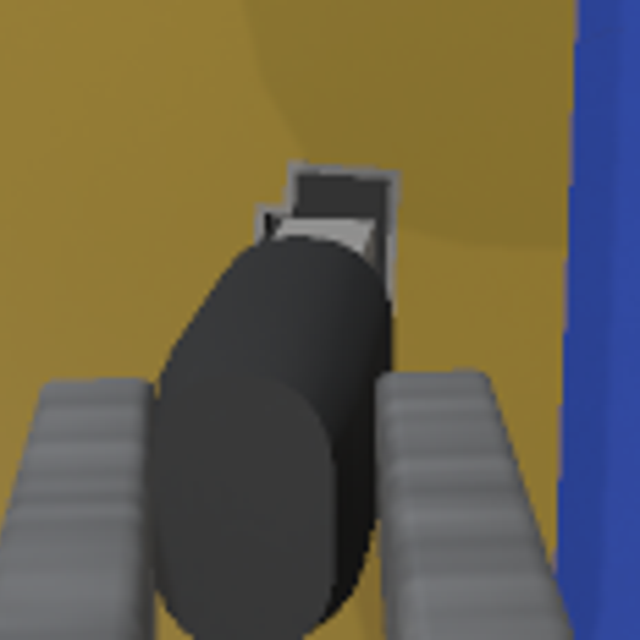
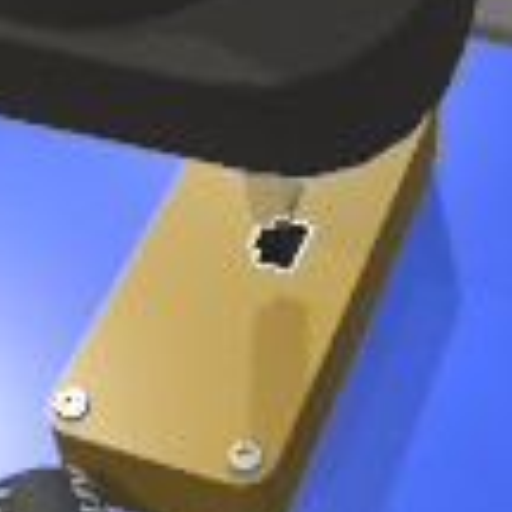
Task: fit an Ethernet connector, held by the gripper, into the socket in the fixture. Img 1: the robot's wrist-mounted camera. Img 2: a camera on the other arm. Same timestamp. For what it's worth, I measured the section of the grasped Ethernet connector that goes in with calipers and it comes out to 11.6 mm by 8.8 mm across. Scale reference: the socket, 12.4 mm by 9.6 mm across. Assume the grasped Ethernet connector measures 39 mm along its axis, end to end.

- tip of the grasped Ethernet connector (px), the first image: [331, 305]
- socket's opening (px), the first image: [338, 259]
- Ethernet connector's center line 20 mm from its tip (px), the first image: [293, 393]
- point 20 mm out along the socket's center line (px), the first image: [335, 351]
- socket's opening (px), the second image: [283, 244]
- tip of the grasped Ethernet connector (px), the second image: [279, 208]
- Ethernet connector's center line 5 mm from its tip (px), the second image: [276, 189]
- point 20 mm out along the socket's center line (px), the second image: [280, 173]
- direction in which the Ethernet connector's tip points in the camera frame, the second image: [0.11, 0.63, 0.77]
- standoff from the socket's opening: 10.4 mm
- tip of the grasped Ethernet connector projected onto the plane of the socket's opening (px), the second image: [281, 244]
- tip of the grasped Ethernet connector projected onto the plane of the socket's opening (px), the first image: [333, 260]
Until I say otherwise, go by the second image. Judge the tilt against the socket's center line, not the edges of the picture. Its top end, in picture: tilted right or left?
left
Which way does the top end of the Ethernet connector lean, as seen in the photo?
Left
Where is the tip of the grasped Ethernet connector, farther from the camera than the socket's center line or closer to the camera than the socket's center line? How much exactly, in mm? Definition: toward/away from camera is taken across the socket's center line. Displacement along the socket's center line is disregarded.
0.0 mm
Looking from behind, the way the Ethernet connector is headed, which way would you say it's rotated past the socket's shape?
Counterclockwise.
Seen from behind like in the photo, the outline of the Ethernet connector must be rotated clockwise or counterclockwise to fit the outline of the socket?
clockwise
